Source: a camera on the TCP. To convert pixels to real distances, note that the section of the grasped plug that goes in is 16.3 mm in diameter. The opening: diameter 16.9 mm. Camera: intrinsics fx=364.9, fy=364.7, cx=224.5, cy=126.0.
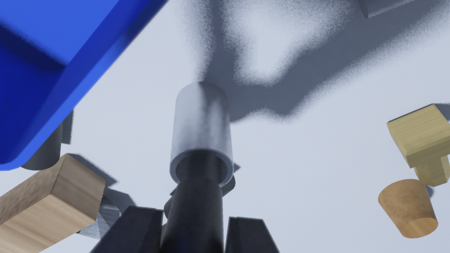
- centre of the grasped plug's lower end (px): (198, 193)
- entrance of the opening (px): (201, 171)
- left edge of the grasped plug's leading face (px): (175, 192)
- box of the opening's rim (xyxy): [175, 153, 227, 188]
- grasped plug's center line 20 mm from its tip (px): (192, 250)
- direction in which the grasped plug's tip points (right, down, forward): [0.03, -0.60, 0.80]
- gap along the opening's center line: 9.2 mm
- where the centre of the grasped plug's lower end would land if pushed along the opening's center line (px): (199, 171)
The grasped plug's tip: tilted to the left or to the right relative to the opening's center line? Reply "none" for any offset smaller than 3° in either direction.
right
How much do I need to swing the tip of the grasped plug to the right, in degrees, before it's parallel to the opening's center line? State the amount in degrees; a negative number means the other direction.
-4
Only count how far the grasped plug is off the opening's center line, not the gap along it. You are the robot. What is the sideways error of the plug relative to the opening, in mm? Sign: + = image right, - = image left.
-0.9 mm
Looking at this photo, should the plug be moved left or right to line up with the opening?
It should be moved right.
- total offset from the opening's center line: 1.0 mm
